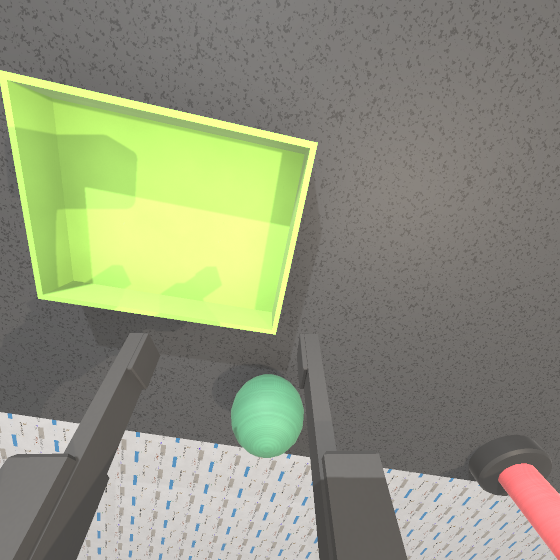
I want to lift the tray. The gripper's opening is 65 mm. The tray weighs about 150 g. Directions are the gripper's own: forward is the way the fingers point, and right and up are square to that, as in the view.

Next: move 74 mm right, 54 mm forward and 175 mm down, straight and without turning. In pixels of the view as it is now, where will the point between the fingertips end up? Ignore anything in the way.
[319, 394]

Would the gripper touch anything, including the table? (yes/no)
yes

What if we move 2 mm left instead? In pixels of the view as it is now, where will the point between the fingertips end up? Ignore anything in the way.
[222, 344]

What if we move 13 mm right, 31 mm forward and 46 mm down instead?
[261, 344]
